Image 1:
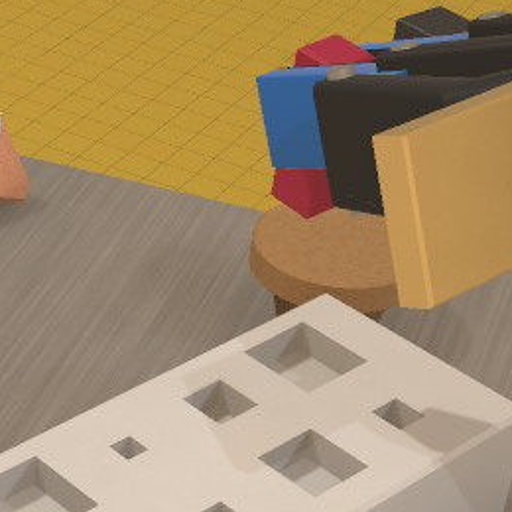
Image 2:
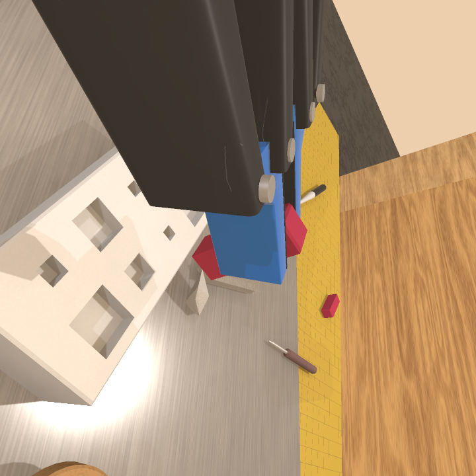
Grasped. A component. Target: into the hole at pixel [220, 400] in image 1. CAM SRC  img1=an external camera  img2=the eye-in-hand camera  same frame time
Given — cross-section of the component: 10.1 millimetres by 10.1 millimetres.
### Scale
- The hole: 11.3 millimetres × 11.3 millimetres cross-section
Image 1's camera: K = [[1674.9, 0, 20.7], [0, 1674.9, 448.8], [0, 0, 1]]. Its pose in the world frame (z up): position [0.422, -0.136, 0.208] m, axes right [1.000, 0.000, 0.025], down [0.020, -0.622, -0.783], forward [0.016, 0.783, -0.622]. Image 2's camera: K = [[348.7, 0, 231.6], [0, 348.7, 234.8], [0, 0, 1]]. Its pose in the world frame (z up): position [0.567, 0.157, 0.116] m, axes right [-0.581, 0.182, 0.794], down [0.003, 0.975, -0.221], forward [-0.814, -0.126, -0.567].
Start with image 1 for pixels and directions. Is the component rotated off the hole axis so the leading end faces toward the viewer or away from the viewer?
away
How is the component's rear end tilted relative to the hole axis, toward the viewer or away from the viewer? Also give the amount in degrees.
toward, 4°
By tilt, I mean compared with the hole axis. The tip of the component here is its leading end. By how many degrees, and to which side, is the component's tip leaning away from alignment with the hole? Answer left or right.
2 degrees, left
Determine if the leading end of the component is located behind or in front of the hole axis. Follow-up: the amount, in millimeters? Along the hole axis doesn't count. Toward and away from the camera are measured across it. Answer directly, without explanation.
behind, 4.7 mm
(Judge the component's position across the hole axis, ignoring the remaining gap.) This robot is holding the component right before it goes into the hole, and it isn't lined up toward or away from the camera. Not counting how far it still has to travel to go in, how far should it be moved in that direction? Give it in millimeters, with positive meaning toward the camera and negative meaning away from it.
+4.7 mm
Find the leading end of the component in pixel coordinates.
(307, 201)
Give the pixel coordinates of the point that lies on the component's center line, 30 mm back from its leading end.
(334, 64)
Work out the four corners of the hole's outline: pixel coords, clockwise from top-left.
(182, 397), (220, 378), (258, 403), (220, 423)
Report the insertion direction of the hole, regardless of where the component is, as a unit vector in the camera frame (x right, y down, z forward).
[-0.03, 0.78, 0.62]
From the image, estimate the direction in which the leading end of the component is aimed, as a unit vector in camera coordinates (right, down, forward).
[-0.05, 0.73, 0.68]
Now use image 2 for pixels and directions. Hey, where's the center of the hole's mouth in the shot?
(140, 271)
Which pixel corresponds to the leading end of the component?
(206, 258)
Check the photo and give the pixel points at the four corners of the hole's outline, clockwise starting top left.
(139, 252), (155, 271), (142, 290), (125, 271)
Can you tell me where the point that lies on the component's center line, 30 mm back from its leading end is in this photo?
(287, 230)
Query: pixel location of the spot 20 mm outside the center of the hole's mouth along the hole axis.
(174, 263)
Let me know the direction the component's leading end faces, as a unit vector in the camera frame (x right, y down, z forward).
[-0.76, 0.29, 0.58]
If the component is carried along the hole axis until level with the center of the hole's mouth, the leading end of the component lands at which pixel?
(116, 280)
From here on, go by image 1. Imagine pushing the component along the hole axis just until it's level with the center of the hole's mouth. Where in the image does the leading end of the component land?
(278, 394)
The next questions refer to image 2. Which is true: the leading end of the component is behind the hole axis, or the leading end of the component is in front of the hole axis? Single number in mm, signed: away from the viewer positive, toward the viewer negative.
-12.6
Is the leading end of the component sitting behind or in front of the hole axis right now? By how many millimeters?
in front, 12.6 mm
